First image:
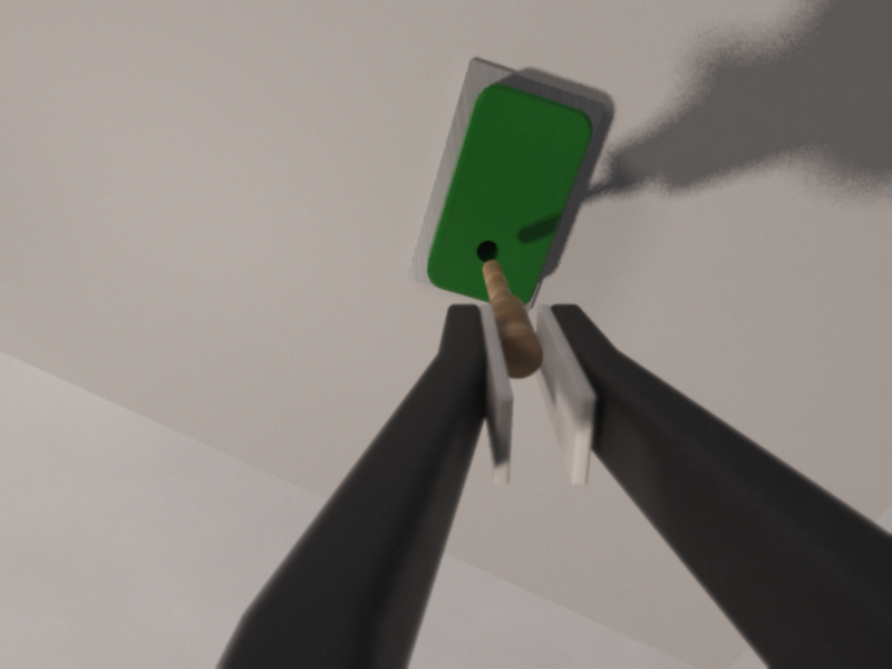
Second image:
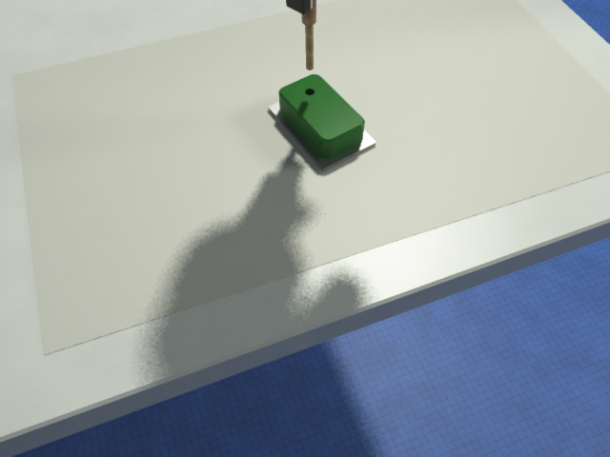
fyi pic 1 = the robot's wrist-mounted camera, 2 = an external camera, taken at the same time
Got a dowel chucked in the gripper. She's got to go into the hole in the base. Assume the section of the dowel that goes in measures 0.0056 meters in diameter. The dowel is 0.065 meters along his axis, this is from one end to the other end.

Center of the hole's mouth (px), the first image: [487, 251]
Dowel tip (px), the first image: [492, 269]
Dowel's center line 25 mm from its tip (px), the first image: [499, 295]
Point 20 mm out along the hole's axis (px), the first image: [492, 266]
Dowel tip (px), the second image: [309, 67]
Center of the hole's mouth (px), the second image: [309, 91]
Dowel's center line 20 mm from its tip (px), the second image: [309, 44]
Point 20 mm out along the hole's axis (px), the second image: [309, 70]
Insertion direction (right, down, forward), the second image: [0.01, 0.57, 0.82]
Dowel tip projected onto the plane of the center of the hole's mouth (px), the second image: [310, 91]
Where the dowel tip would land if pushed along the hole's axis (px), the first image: [486, 251]

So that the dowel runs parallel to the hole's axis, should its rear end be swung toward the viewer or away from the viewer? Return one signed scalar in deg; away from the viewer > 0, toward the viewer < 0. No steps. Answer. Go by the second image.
-0.1

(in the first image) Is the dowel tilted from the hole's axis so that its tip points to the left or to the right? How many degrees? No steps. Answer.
0.3° left
